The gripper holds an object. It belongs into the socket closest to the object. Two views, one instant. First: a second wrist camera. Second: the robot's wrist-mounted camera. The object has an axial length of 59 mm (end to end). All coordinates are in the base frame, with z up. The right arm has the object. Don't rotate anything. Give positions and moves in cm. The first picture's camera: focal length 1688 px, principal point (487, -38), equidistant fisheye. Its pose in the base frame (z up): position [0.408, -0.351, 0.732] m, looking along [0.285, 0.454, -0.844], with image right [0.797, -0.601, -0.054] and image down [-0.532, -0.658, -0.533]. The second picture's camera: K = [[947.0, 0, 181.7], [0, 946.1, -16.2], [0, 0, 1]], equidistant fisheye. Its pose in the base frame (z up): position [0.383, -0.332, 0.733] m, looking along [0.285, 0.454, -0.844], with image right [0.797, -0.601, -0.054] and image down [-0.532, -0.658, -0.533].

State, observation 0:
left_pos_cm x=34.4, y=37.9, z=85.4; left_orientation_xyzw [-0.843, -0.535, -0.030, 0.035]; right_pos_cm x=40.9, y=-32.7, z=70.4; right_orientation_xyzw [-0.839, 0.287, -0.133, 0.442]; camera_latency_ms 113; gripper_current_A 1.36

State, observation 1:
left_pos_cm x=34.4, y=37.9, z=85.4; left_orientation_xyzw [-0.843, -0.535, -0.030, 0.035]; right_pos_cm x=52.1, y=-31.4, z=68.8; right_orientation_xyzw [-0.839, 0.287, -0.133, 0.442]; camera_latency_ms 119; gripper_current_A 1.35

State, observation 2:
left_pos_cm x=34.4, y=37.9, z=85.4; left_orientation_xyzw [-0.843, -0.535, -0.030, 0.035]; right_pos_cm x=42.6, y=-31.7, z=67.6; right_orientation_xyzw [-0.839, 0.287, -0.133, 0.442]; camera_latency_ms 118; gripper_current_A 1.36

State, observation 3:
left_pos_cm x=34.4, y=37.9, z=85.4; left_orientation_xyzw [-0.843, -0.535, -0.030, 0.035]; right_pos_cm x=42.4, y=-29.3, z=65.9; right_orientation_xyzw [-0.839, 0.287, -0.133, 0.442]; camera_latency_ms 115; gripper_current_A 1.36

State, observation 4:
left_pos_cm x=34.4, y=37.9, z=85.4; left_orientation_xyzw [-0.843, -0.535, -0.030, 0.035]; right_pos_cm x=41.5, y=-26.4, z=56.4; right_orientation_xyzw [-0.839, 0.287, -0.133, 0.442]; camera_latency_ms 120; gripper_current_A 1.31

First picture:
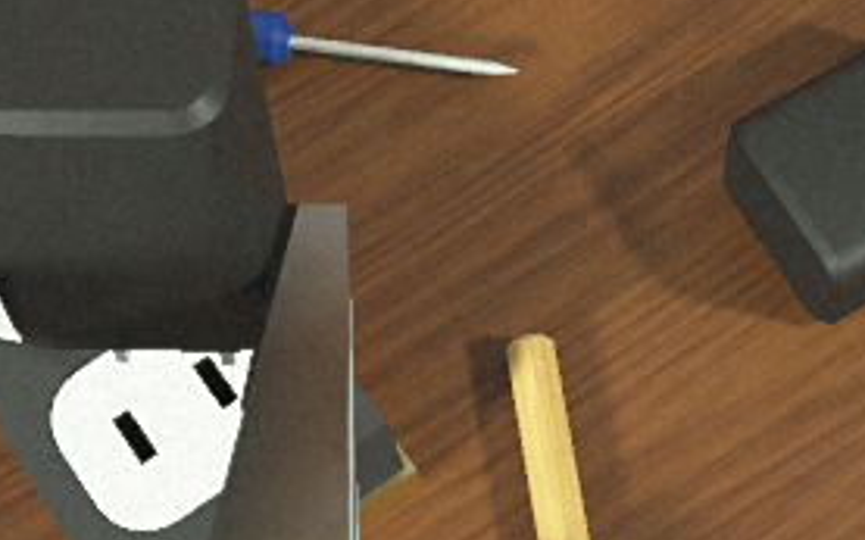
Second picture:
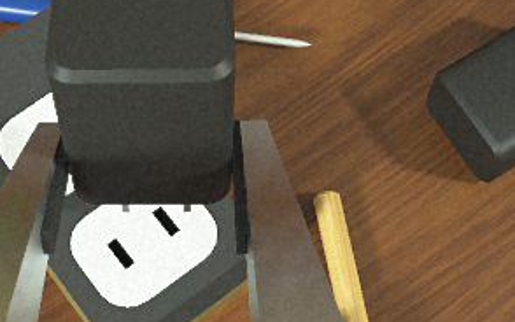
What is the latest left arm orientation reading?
[-0.843, -0.535, -0.030, 0.035]
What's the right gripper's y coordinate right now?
-26.4
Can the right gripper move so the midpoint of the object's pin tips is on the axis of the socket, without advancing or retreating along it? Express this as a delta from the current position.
x=-0.5, y=0.1, z=0.0
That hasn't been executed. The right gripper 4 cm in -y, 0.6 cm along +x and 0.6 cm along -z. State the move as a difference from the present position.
x=0.6, y=-4.0, z=-0.6
